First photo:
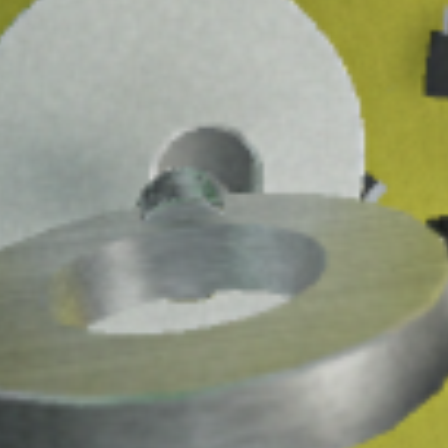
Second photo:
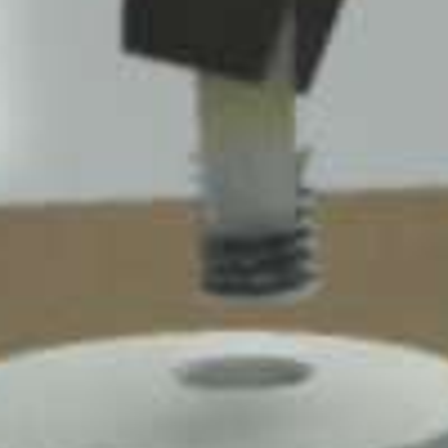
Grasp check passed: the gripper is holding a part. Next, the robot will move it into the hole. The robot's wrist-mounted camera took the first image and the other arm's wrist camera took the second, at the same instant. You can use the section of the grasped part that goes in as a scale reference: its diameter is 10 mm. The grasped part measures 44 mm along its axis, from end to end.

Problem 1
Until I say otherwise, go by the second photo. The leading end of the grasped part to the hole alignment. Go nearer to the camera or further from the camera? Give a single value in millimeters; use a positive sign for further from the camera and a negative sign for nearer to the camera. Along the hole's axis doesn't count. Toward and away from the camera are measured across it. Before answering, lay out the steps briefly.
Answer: The second photo: tip at [256, 294], hole at [241, 372]
The first photo: tip at [185, 213], hole at [207, 178]
Let g be the gap along the axis, d the offset away from the second photo's camera, and s the offset to the right in the second photo
s ≈ 1.3 mm
In the second photo it looks 5.9 mm out along the axis: 0.97 g + 0.23 d = 5.9
In the first photo it looks -2.6 mm across the axis (right is positive): 1.0 d + 0.04 s = -2.6
Solving: g = 6.7 mm, d = -2.7 mm
So: 2.7
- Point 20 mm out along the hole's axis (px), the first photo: [214, 242]
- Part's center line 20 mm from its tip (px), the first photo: [187, 287]
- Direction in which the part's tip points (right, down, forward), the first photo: [-0.02, -0.13, 0.99]
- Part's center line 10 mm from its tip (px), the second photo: [251, 166]
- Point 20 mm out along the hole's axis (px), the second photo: [235, 123]
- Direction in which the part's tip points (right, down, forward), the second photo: [0.04, 0.99, 0.10]
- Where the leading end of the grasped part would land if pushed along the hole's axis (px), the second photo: [258, 379]
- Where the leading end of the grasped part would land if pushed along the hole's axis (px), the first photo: [184, 193]
